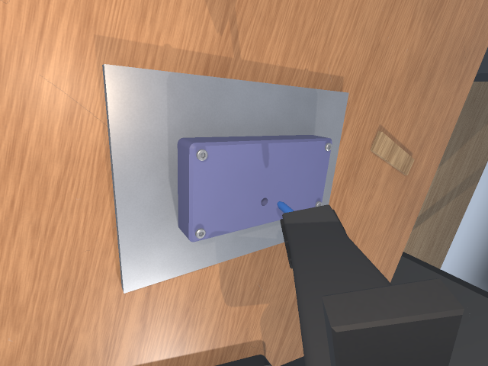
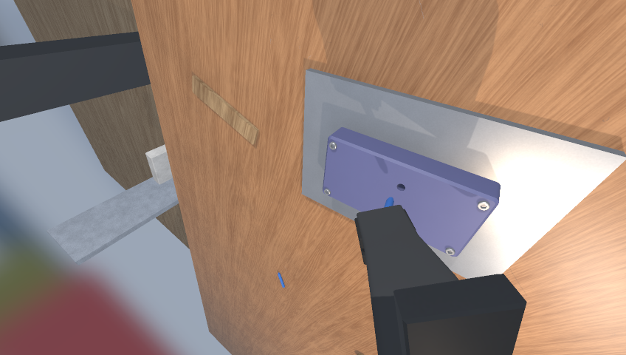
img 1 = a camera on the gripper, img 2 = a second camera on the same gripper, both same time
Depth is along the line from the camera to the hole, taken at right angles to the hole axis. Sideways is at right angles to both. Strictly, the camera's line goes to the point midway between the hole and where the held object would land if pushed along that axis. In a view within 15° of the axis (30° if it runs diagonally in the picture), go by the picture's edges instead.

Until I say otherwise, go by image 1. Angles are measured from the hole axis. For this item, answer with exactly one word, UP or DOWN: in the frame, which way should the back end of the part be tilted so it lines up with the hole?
UP

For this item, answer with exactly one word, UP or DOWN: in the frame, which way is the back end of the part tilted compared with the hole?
DOWN

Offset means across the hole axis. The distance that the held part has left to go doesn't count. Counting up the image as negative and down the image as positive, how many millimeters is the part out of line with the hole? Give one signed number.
-3 mm

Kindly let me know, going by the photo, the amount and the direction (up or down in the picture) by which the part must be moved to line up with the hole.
Down, 3 mm

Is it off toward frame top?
Yes
